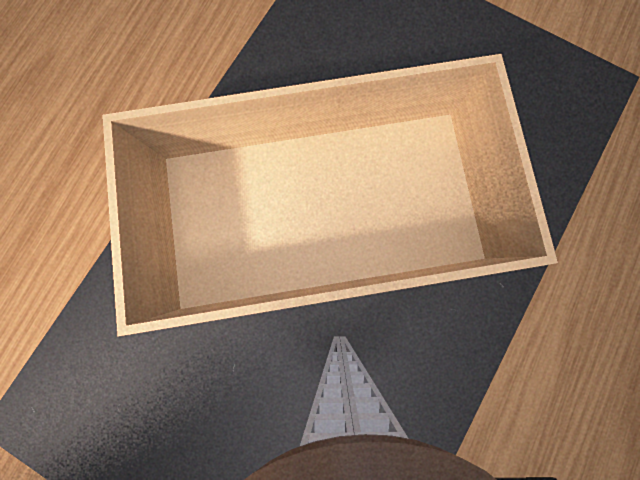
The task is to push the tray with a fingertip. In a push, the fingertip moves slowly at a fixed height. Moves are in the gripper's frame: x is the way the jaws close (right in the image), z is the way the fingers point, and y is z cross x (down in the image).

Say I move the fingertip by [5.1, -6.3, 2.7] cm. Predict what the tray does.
It slides, and turns counterclockwise by about 20° (seen from above).

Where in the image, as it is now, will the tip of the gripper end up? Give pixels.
[421, 225]

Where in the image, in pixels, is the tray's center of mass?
[321, 202]

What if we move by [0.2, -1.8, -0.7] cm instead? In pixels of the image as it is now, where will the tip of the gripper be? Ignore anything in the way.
[344, 326]
